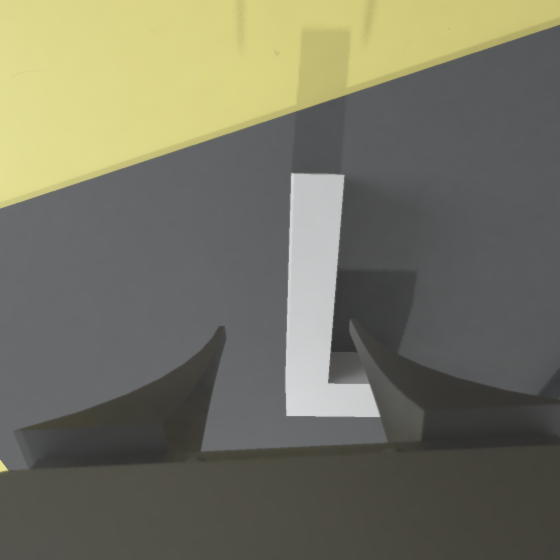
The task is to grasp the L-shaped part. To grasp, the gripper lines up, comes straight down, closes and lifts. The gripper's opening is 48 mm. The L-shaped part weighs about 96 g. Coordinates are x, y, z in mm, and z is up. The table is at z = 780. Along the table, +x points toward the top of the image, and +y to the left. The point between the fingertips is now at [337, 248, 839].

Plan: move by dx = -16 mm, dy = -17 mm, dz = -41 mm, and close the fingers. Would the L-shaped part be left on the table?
No.
